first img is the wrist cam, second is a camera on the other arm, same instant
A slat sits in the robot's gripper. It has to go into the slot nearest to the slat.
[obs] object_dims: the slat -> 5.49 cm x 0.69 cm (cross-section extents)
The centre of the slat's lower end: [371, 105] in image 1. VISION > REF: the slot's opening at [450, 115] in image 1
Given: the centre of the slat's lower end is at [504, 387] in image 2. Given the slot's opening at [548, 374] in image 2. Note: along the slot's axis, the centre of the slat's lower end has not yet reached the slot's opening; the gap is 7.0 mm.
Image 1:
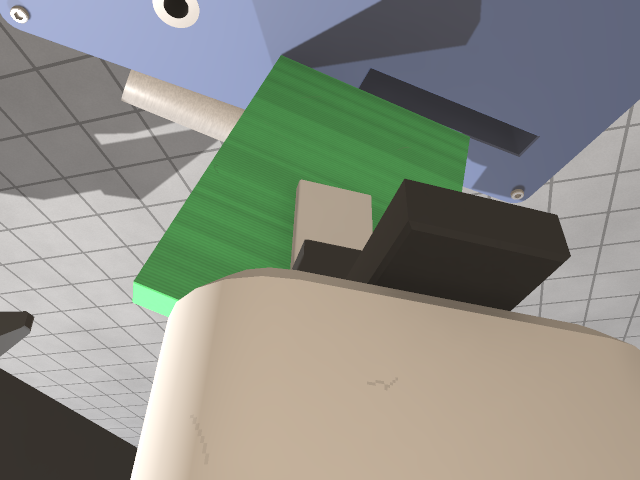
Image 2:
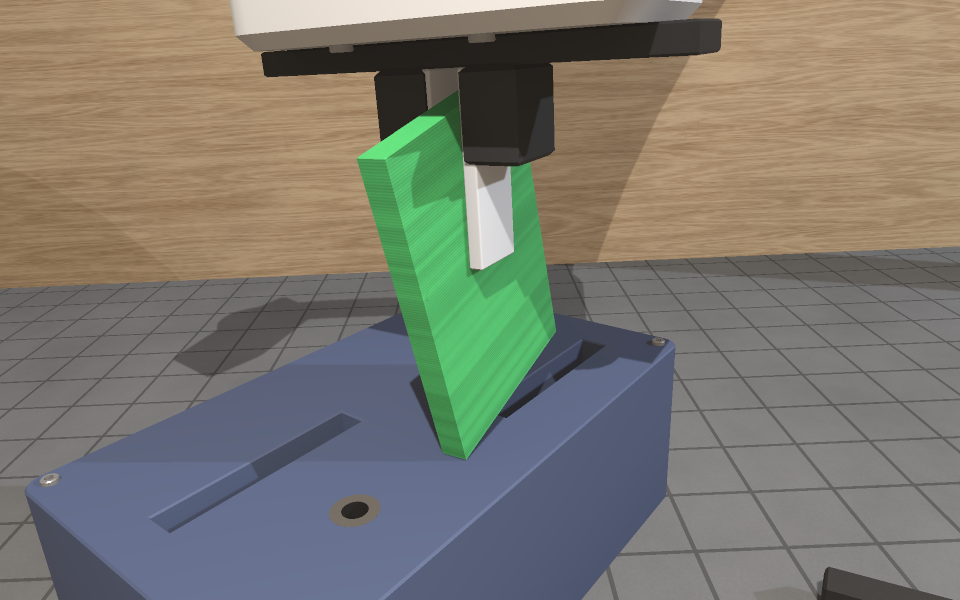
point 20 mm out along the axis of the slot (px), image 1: [458, 164]
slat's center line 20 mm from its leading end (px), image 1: [355, 150]
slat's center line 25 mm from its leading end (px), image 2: [488, 312]
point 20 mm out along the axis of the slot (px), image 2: [548, 313]
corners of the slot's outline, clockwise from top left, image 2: [481, 408], [582, 339], [604, 345], [506, 417]
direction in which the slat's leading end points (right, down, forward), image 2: [0.19, 0.83, 0.52]
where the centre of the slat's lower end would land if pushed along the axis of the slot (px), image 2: [505, 409]
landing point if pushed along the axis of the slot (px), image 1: [371, 89]
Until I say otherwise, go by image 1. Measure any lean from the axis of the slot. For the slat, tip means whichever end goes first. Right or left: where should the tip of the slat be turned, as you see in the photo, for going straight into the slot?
left
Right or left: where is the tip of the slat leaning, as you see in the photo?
right
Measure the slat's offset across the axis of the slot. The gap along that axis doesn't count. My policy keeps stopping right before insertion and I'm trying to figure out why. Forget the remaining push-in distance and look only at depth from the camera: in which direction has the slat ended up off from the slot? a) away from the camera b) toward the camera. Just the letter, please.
b
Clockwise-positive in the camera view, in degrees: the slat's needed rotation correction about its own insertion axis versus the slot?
7.2°
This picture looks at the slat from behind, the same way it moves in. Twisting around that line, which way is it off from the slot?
Counterclockwise.
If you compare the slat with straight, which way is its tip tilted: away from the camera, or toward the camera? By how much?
Away from the camera, 8.0 degrees
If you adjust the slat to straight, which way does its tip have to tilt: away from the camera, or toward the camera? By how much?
Toward the camera, 8.0 degrees
